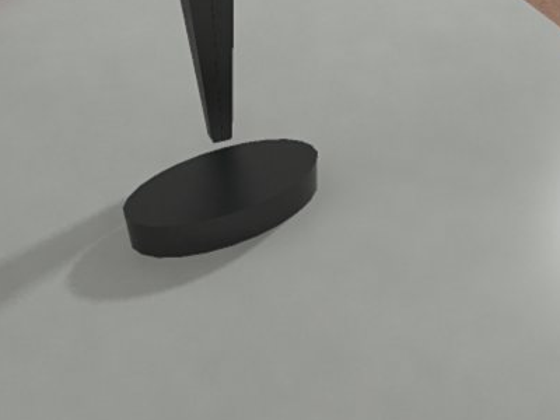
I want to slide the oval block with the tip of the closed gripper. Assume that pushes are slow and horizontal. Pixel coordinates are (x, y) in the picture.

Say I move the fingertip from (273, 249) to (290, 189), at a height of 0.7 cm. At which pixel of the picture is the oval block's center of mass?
(227, 193)

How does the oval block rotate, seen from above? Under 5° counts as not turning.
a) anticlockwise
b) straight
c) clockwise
a
